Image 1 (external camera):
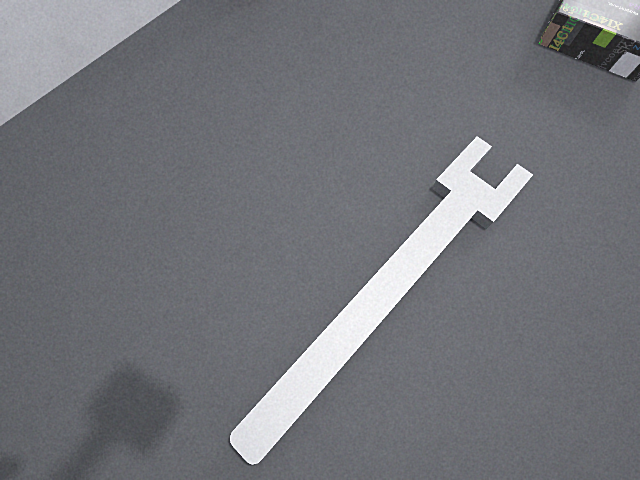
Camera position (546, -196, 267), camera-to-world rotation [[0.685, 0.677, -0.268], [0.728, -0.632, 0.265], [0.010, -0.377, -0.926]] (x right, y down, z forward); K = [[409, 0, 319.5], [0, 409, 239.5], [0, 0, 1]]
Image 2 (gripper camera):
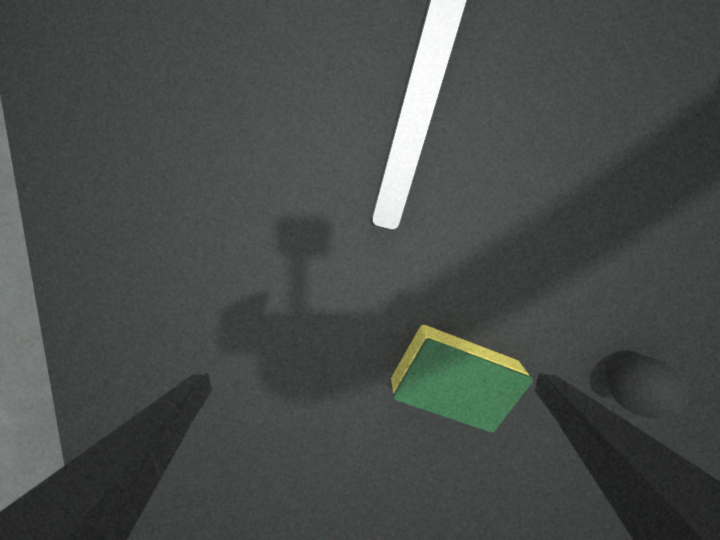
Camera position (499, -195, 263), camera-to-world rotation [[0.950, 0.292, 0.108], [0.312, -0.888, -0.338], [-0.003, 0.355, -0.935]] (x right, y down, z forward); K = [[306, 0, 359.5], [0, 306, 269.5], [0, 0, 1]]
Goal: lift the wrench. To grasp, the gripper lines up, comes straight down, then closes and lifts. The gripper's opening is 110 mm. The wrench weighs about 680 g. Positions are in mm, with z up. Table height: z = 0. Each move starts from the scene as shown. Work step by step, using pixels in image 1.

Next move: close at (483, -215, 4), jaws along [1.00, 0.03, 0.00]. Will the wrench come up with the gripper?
Open fingertips: (170, 288) and (285, 416)
Their height above the table: 4 mm
Way in: a finger hits the wrench at (289, 413).
Answer: No.

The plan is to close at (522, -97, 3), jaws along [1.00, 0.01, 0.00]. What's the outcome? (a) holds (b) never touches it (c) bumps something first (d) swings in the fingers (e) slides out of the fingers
Open fingertips: (341, 216) and (462, 328)
Their height above the table: 3 mm
Way in: clear.
The fingers overlap it by 10 mm from their tips.
Width at the pads: 22 mm
Once gripped, the pads press on it head-on.
Weight: about 680 g
Center of mass: (400, 272), 2 mm horizontally from the middle of where it's gripped
The pads can hold that.
Answer: a

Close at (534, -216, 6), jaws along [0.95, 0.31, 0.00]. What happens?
Open fingertips: (198, 368) and (360, 465)
Their height above the table: 6 mm
Way in: clear.
The fingers overlap it by 7 mm from their tips.
Width at the pads: 24 mm
Once gripped, the pads press on it about 15° from head-on.
Weight: about 680 g
Center of mass: (400, 272), 118 mm horizontally from the middle of where it's gripped
That's more twist than the pads can resist.
Answer: It swings in the fingers, since they grip too far from its center of mass.

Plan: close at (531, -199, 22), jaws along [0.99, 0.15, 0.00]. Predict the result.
Open fingertips: (221, 328) and (373, 456)
Their height above the table: 22 mm
Way in: clear.
Between the pads: nothing. They close 9 mm short of it.
Answer: The fingers miss it, and close on air.

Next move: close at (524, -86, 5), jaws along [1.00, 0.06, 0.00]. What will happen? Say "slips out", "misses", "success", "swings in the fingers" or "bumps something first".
Open fingertips: (350, 209) and (478, 315)
Their height above the table: 5 mm
Way in: clear.
The fingers overlap it by 8 mm from their tips.
Width at the pads: 21 mm
Once gripped, the pads press on it head-on.
Weight: about 680 g
Center of mass: (400, 272), 13 mm horizontally from the middle of where it's gripped
The pads can hold that.
Answer: success

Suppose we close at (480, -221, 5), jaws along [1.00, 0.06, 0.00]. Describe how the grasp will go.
Open fingertips: (157, 292) and (275, 418)
Their height above the table: 5 mm
Way in: a finger hits the wrench at (279, 414).
Answer: A finger hits the wrench on the way in.
